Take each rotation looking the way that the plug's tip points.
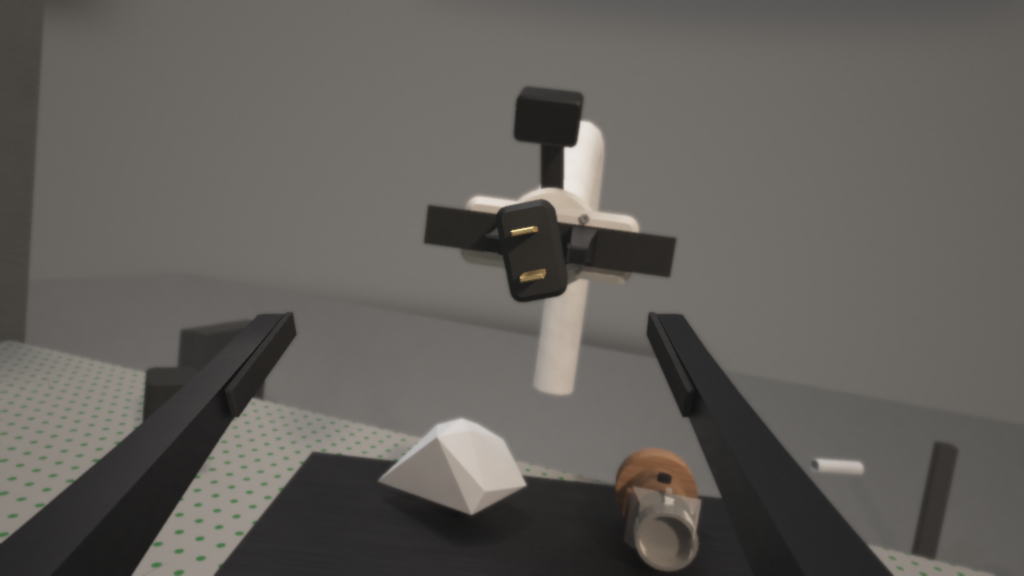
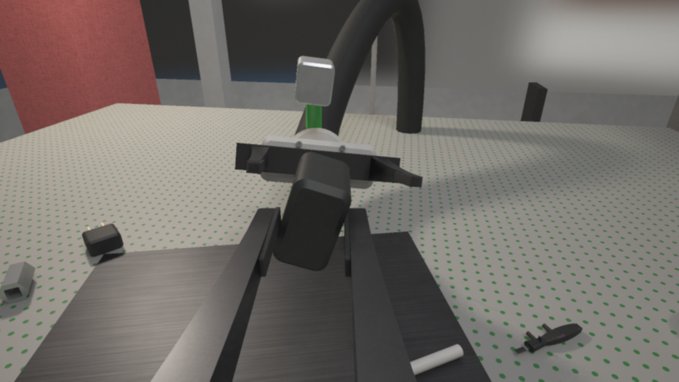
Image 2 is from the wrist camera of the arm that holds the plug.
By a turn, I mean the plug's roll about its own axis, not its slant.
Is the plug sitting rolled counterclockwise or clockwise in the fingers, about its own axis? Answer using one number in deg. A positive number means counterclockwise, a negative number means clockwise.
-19
